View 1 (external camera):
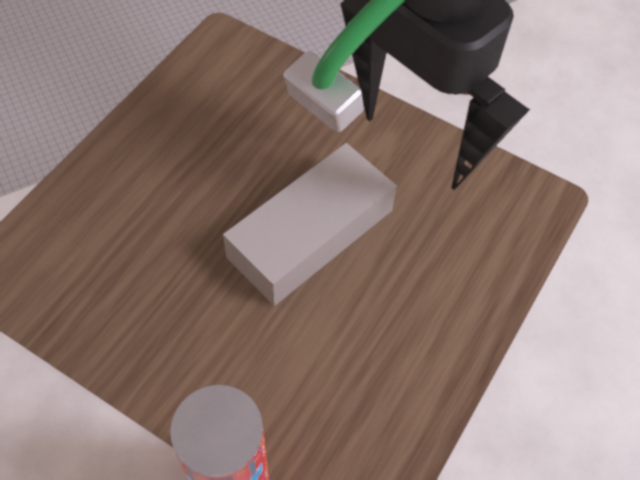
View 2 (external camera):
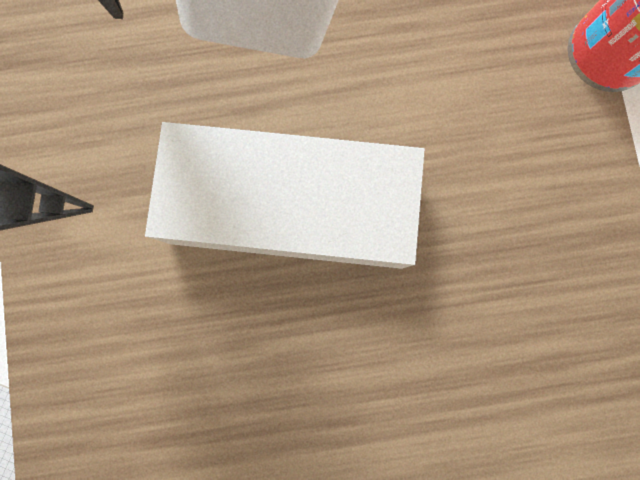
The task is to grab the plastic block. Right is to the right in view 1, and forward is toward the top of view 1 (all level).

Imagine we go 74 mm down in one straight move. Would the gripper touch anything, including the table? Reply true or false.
true
